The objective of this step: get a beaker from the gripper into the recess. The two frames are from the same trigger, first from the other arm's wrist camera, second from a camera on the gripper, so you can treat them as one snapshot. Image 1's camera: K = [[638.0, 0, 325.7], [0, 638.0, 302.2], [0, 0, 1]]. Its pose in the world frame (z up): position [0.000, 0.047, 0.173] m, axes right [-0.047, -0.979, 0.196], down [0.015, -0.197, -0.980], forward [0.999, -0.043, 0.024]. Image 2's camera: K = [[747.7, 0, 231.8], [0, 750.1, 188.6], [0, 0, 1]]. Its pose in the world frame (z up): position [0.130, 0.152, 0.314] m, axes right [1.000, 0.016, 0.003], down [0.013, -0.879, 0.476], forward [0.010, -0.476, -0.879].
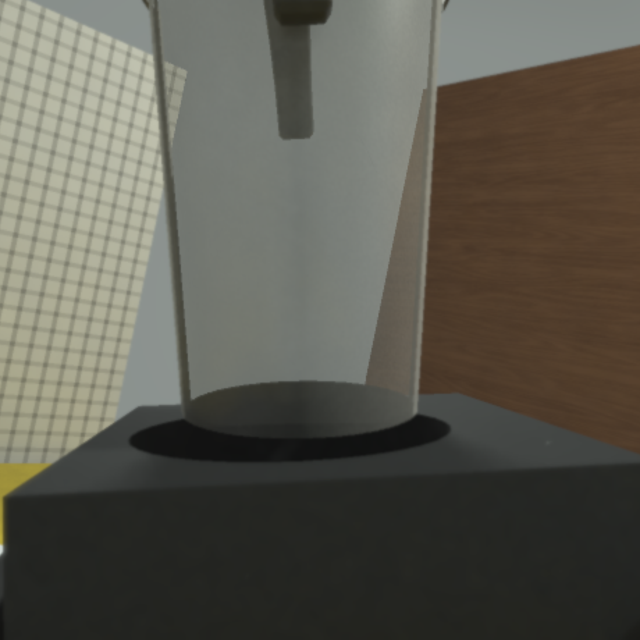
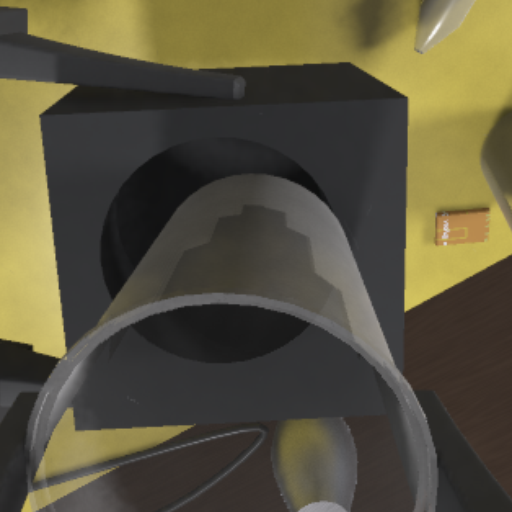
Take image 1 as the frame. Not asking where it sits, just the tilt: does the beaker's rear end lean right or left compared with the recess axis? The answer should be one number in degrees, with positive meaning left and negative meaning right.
-1
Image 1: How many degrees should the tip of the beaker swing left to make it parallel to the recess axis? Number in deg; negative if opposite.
-1
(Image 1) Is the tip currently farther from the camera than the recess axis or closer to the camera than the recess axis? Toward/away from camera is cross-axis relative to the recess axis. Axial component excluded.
farther
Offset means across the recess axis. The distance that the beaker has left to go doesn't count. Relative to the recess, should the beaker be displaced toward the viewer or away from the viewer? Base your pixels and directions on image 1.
Toward the viewer
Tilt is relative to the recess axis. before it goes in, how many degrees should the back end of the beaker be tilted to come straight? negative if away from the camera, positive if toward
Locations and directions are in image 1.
-6°
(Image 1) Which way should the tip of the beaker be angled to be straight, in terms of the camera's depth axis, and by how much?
Toward the camera, 6°
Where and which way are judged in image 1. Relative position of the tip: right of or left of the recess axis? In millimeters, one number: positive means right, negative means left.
2
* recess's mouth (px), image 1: x=292, y=428
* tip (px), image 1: x=300, y=406
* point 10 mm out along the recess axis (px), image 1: x=290, y=378
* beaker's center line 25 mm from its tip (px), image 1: x=299, y=290
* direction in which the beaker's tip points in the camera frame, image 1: [0.01, 1.00, 0.07]
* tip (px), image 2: x=253, y=266
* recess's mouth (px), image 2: x=220, y=255
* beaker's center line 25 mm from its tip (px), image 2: x=248, y=308
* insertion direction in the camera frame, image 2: [-0.03, -0.27, 0.96]
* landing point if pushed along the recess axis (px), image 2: x=253, y=261
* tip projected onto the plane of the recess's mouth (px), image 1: x=301, y=421
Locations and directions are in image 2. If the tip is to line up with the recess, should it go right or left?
left
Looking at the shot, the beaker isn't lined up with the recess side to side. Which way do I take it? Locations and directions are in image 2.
Left
